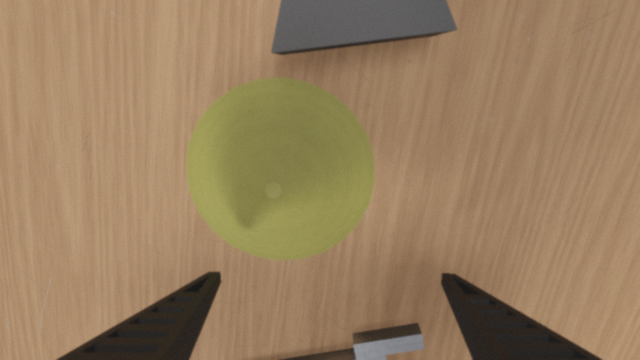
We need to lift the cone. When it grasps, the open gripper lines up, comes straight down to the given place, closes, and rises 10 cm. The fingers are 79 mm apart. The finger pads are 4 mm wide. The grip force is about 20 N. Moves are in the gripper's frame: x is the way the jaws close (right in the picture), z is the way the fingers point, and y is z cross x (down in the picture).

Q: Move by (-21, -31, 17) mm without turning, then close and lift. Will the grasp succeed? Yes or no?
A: No

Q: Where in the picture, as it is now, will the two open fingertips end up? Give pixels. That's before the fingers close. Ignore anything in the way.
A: (172, 182) and (380, 182)
